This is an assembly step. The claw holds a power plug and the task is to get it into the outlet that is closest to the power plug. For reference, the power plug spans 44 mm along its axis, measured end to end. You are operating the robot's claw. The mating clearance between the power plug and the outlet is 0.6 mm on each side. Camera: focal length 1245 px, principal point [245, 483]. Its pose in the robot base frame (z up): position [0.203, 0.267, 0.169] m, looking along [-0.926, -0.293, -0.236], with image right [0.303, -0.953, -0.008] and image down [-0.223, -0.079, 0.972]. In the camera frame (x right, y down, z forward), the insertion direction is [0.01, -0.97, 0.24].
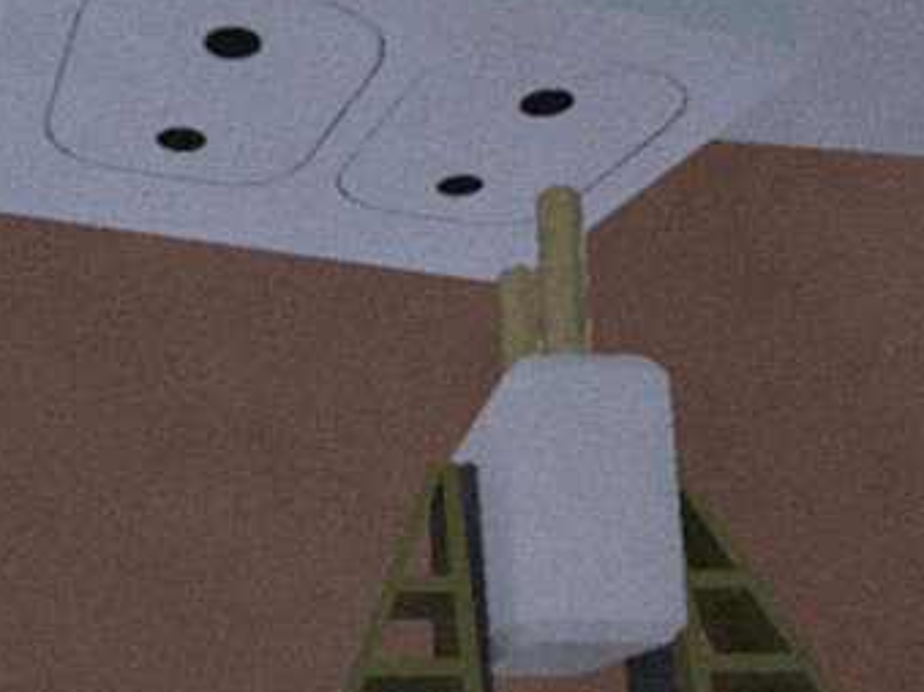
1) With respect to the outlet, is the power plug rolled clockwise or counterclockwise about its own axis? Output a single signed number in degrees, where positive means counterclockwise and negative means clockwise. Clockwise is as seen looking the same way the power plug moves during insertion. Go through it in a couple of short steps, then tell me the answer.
Across its tip, its midline runs from [515, 235] to [556, 235]
Matched to the outlet, that would run from [518, 232] to [553, 238]
So it's rolled about 18° counterclockwise
Answer: 18
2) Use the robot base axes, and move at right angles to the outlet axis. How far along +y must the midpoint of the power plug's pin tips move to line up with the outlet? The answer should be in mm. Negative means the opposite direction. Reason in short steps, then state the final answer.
Move right ≈ -3.2 mm, along [0.51, -0.86, 0.00]
Move farther from the camera ≈ 2.6 mm, along [-0.86, -0.51, 0.00]
y: -3.2 × -0.86 + 2.6 × -0.51 = 1.4 mm
Answer: 1.4
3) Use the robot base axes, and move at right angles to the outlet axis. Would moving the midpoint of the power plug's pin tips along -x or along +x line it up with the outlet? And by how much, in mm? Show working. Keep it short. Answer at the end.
Move right ≈ -3.2 mm, along [0.51, -0.86, 0.00]
Move farther from the camera ≈ 2.6 mm, along [-0.86, -0.51, 0.00]
x: -3.2 × 0.51 + 2.6 × -0.86 = -3.9 mm
Answer: -x, 3.9 mm
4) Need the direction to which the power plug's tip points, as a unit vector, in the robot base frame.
[0.00, 0.00, -1.00]
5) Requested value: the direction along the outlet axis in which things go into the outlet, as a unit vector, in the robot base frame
[0.00, 0.00, -1.00]
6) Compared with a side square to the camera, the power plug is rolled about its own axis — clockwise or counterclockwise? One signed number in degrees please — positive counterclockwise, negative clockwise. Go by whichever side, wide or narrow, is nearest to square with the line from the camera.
-14
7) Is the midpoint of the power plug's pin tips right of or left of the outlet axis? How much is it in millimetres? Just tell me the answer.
right, 3.2 mm
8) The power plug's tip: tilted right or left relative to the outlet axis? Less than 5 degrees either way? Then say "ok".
ok
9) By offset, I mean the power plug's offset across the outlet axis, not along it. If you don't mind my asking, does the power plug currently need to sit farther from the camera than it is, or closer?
farther
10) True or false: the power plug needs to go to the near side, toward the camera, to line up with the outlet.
False
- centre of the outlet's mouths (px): [500, 147]
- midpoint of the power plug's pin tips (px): [536, 235]
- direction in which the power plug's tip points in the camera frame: [0.01, -0.97, 0.24]
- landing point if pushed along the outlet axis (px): [530, 132]
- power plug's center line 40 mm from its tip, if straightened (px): [555, 617]
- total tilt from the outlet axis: 0 degrees
